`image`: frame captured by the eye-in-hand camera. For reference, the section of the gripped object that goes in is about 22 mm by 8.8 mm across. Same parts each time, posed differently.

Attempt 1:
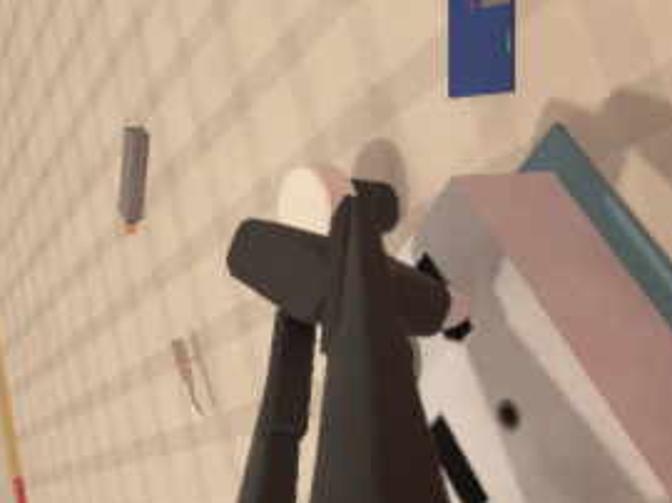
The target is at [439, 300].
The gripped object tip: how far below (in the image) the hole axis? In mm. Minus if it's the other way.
-1
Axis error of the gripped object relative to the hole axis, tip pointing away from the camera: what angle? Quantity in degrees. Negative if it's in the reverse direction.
17
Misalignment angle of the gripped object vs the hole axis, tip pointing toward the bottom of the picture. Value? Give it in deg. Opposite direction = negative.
12
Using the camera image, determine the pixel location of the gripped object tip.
[429, 297]
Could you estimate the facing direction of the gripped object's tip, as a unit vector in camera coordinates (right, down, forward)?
[0.59, 0.15, 0.79]
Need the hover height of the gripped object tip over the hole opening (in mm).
4 mm

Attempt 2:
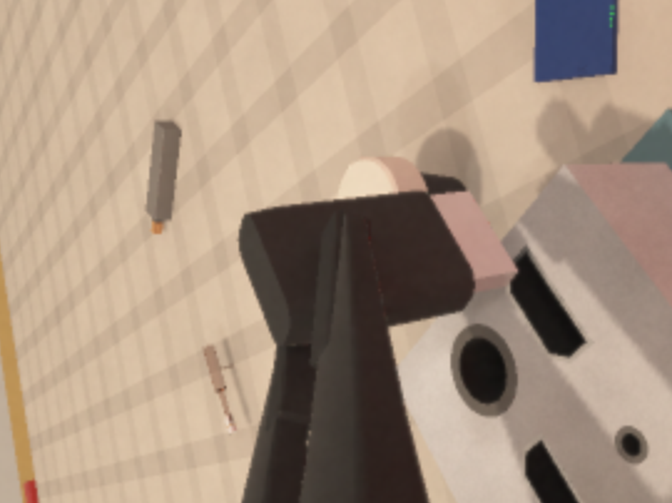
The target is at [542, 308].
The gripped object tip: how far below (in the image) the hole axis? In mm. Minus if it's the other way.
-15
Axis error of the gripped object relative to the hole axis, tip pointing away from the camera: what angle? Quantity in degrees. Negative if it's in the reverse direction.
-9
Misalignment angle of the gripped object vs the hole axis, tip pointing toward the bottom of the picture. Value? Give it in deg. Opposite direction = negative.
-2
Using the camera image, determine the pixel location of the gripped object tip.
[485, 242]
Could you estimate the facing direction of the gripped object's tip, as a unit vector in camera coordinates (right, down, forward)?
[0.86, -0.14, 0.49]
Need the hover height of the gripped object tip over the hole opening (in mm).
3 mm

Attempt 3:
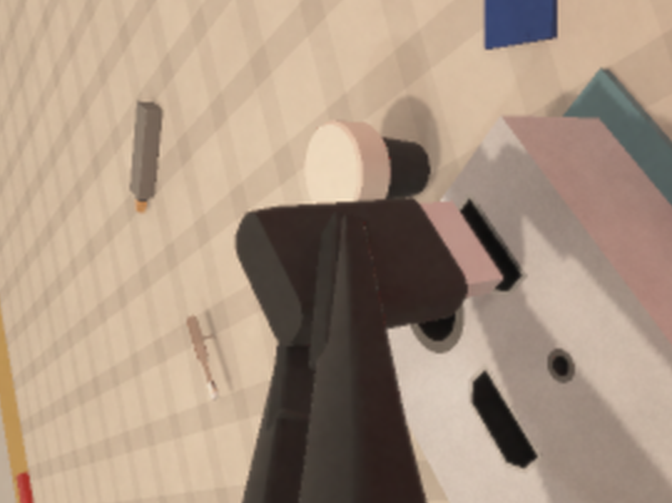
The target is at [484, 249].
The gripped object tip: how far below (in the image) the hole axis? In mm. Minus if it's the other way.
0
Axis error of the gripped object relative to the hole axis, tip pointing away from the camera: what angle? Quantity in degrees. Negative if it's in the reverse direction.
0
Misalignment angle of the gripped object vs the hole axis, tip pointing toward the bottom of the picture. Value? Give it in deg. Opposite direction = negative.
0
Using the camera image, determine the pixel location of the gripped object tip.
[467, 251]
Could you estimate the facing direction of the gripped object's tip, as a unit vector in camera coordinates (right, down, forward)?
[0.78, -0.10, 0.62]
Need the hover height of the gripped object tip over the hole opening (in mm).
5 mm

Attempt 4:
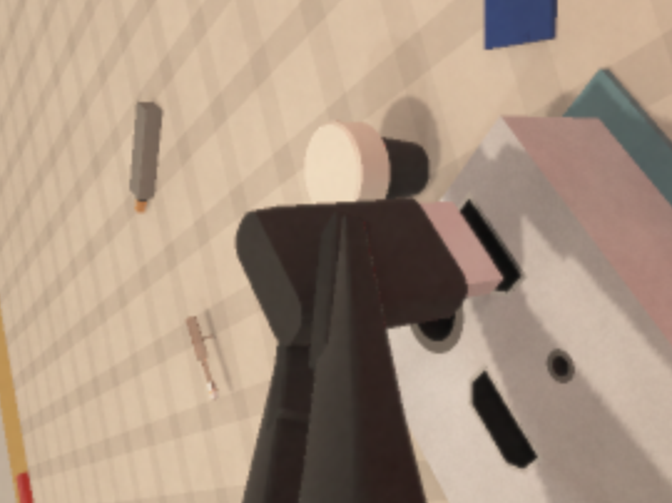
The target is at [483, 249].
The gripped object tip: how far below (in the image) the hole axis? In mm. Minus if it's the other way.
0
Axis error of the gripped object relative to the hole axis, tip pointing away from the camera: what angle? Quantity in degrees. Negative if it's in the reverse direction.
0
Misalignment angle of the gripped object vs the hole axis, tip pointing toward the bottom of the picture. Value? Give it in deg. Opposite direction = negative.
0
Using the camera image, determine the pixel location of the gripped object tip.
[467, 251]
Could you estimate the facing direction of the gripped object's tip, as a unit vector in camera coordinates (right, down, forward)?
[0.78, -0.10, 0.62]
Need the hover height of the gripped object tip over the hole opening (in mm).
5 mm

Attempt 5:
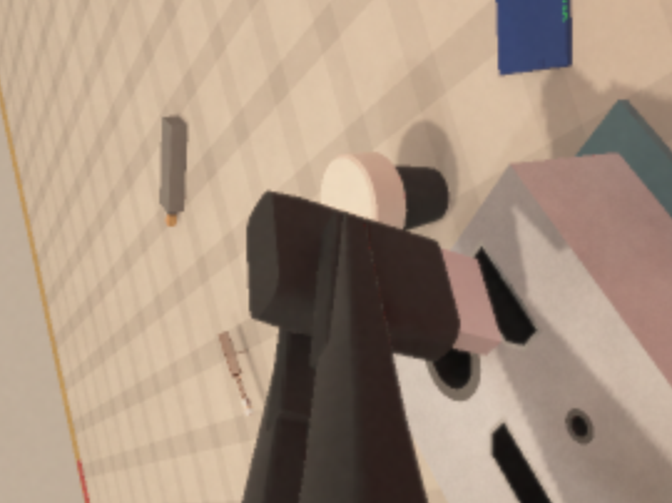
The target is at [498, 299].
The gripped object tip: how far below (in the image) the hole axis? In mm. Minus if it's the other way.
1
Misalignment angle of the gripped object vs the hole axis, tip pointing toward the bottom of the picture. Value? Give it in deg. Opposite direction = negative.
23
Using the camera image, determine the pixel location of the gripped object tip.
[477, 310]
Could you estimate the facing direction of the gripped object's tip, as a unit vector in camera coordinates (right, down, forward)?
[0.83, 0.24, 0.50]
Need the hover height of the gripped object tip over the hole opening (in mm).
5 mm

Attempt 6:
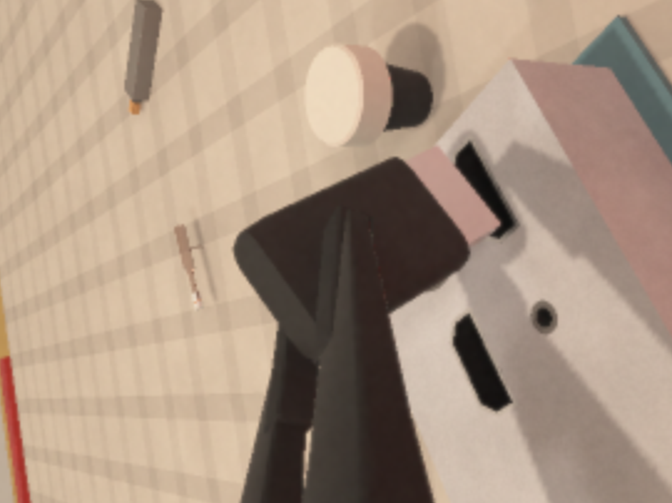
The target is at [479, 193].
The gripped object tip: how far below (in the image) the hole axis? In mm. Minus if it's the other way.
0
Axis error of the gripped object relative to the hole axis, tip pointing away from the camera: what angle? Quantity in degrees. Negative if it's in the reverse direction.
1
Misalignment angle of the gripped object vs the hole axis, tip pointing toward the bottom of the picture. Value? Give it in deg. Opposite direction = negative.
-18
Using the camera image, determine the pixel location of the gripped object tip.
[460, 194]
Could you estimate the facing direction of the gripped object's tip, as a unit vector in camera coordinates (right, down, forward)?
[0.71, -0.40, 0.58]
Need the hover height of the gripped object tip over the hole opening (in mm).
6 mm

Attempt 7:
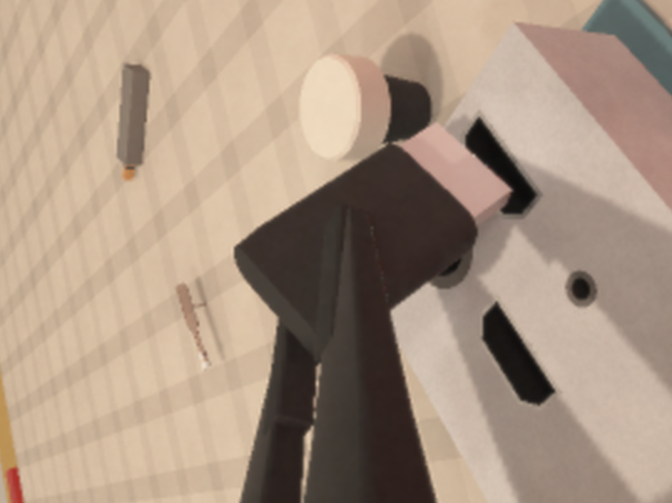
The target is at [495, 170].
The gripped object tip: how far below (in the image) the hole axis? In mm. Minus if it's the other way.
-1
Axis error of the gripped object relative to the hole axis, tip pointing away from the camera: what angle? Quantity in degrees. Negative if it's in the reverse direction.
-8
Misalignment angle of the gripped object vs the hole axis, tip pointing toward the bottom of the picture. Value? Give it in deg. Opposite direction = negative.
-27
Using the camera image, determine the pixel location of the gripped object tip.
[469, 167]
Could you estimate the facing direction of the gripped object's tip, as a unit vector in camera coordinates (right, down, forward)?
[0.74, -0.54, 0.40]
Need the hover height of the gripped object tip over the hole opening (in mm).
4 mm

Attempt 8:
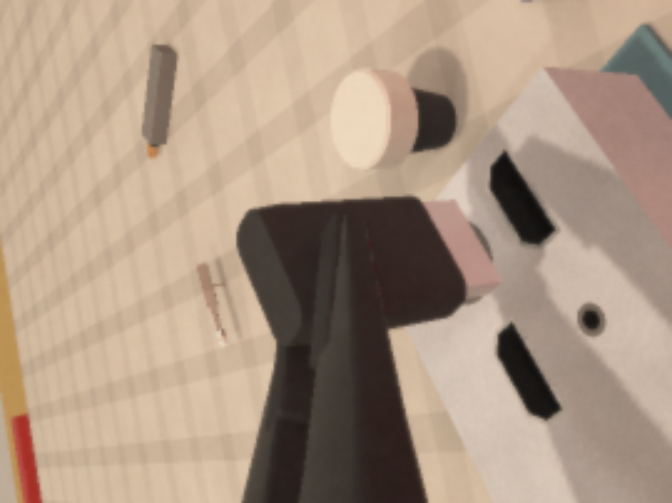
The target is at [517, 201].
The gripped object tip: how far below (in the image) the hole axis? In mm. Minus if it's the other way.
10
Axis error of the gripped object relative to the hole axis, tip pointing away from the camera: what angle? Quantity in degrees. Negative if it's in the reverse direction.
0
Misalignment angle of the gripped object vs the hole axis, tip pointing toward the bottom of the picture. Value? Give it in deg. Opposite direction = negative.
0
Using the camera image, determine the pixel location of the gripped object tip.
[468, 250]
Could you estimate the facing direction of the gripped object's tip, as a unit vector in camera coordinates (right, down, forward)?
[0.78, -0.10, 0.62]
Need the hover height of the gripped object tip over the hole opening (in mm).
12 mm
